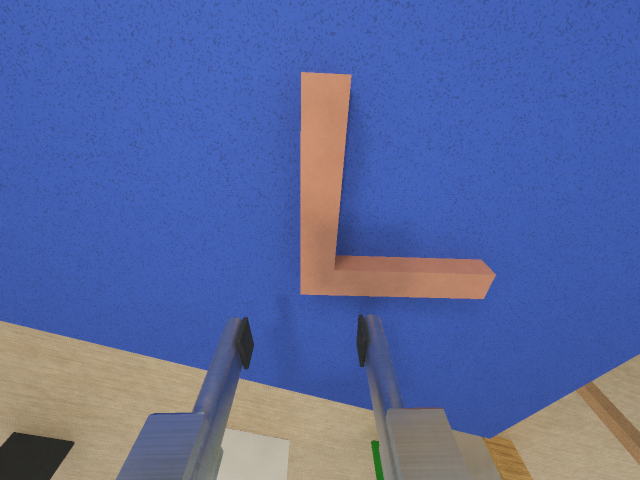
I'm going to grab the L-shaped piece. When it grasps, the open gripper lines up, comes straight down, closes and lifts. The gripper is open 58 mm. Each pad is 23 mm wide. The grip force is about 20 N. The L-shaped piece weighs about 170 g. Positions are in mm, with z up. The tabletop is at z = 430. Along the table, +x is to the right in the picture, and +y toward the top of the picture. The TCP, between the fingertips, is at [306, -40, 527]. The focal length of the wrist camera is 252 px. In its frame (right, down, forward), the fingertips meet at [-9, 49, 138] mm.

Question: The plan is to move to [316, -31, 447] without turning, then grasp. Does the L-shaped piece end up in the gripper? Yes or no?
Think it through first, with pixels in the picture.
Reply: Open fingertips: [283, 240] and [355, 239]
Their height above the table: 17 mm
Way in: clear.
The fingers overlap it by 6 mm from their tips.
Width at the pads: 28 mm
Once gripped, the pads press on it head-on.
Weight: about 170 g
Center of mass: [364, 240], 38 mm horizontally from the middle of where it's gripped
The pads can hold that.
Answer: Yes

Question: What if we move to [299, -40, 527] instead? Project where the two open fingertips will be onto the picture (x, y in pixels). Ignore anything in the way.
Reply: [237, 331] and [343, 329]

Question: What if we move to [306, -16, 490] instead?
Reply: [259, 255] and [351, 253]

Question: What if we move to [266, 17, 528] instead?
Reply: [136, 243] and [272, 240]

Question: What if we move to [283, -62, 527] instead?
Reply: [216, 356] and [314, 354]
